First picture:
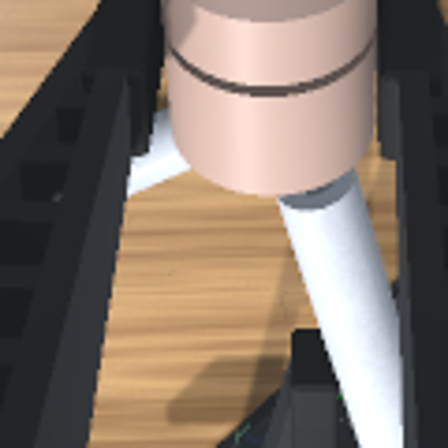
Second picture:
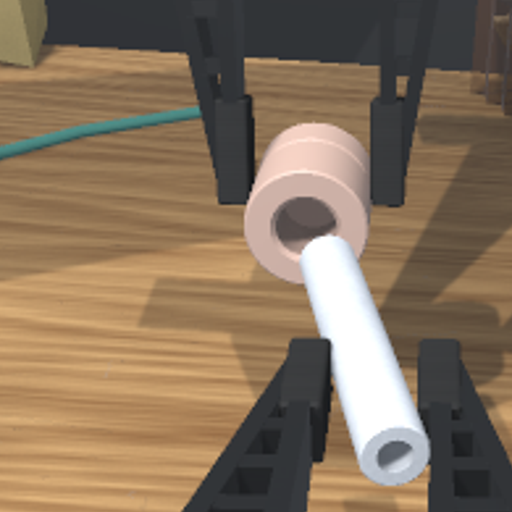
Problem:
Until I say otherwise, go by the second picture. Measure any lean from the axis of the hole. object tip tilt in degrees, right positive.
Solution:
-12

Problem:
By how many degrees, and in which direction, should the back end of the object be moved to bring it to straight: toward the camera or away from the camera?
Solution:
3°, away from the camera

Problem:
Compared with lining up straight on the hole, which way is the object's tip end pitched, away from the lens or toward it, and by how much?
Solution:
Away from the lens, 3°

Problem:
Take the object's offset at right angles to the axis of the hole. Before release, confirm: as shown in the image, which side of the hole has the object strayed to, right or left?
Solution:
Right
